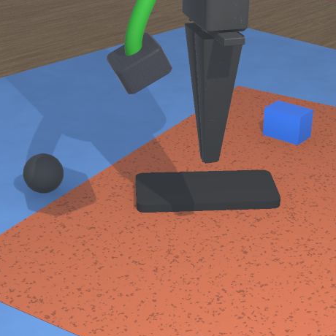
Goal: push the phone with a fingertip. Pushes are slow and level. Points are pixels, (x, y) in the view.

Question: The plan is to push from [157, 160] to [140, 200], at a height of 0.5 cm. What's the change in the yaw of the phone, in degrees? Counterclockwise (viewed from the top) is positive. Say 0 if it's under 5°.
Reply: 33
